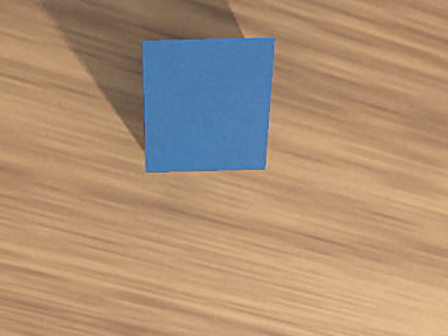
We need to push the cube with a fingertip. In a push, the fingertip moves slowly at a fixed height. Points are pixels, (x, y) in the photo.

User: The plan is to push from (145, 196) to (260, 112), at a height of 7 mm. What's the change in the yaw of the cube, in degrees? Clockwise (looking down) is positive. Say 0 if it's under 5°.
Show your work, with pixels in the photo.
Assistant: In the photo, it goes mostly right.
The center of mass is at (199, 103). Projected to the push's height, it's at (195, 101).
The push's line passes below the center of mass.
Pushing right, below the center of mass, turns it counterclockwise.
Answer: -21
